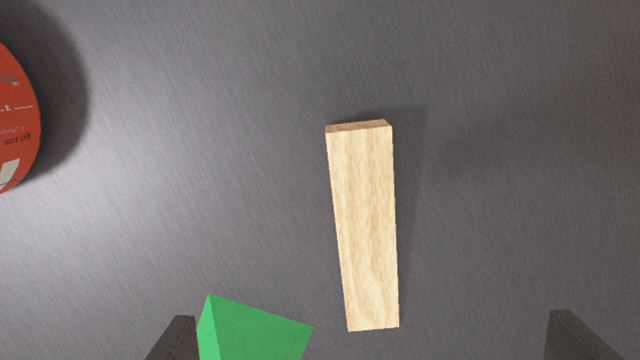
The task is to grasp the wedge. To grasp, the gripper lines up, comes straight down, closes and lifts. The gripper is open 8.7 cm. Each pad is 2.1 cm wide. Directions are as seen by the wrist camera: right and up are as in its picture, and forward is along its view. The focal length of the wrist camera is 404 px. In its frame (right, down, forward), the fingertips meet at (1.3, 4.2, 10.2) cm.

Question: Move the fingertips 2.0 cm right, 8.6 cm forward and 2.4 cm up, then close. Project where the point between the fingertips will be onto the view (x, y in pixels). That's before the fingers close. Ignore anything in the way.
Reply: (390, 220)

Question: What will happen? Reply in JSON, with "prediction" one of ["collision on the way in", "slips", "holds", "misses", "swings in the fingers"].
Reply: {"prediction": "holds"}
